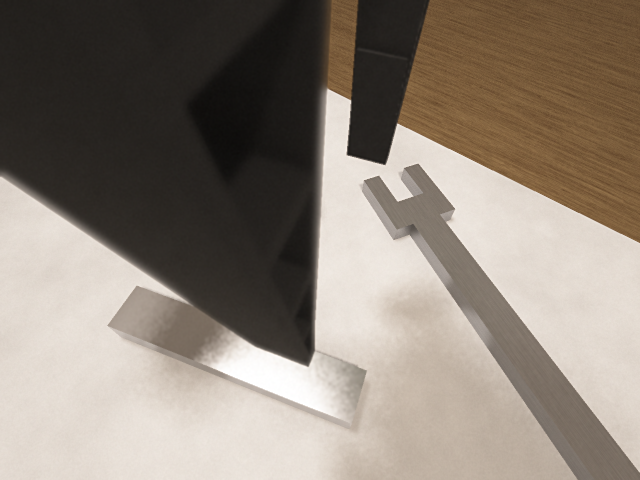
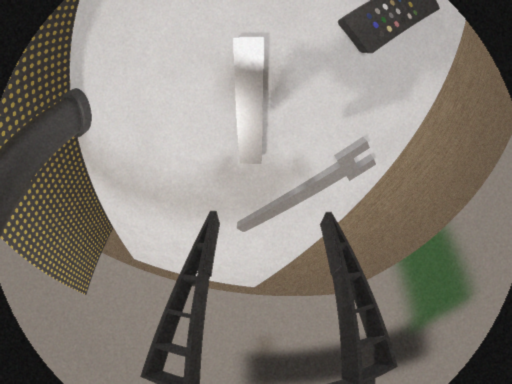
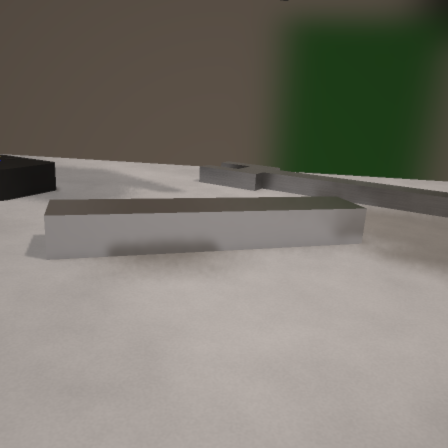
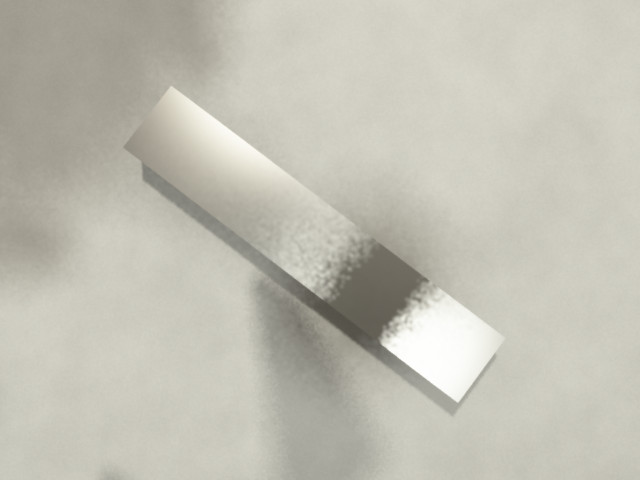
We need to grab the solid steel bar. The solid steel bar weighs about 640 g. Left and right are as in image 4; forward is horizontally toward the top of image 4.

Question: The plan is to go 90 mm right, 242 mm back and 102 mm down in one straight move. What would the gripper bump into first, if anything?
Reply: Nothing
